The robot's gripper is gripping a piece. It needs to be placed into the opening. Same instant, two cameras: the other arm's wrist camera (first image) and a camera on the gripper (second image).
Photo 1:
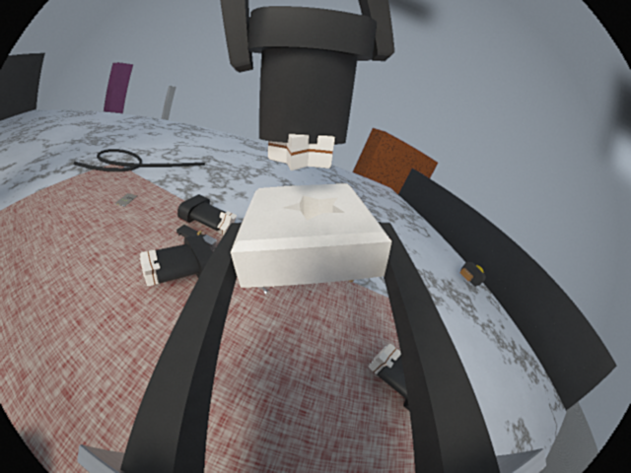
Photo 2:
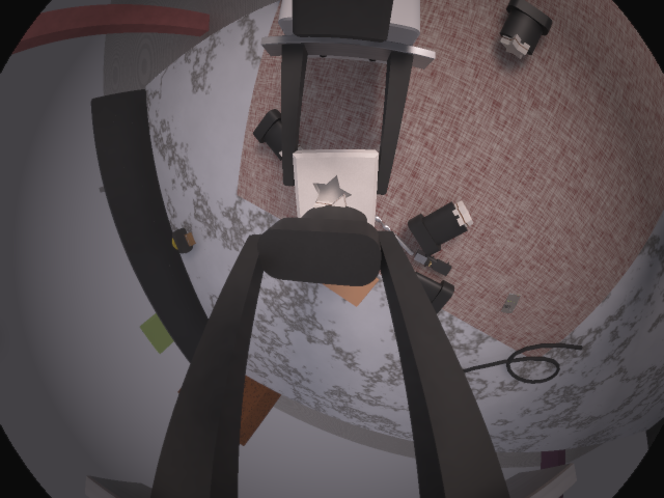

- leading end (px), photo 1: [301, 160]
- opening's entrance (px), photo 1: [314, 205]
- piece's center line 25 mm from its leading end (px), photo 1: [306, 92]
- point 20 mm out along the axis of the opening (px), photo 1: [314, 152]
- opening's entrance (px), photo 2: [330, 194]
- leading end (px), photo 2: [337, 214]
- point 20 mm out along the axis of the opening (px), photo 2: [328, 207]
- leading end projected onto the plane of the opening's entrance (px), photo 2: [338, 203]
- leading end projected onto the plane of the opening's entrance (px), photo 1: [302, 201]

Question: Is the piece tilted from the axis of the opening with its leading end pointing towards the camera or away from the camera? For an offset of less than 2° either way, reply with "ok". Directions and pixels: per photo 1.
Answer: away

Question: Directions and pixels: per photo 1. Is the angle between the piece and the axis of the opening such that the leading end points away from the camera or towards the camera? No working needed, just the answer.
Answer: away

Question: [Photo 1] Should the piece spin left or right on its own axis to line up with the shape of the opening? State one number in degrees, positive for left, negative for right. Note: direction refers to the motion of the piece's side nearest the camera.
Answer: -1

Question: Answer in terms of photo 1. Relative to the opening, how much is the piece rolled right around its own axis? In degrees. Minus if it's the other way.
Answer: -1

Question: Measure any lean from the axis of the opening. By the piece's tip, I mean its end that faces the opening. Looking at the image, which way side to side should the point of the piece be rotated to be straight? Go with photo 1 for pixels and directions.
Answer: Right

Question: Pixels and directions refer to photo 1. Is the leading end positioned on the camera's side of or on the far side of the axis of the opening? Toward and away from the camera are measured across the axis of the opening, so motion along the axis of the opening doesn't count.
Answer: far side
